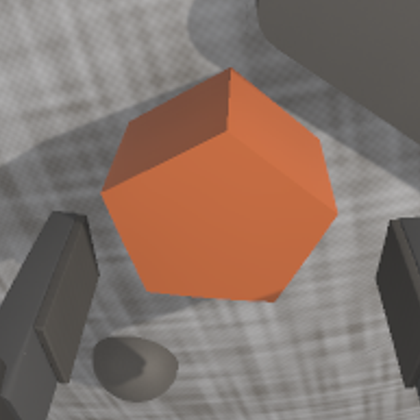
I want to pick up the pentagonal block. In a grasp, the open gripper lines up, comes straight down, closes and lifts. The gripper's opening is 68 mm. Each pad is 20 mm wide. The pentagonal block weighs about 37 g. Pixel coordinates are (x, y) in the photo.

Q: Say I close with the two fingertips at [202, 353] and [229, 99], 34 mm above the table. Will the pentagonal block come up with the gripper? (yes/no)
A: no
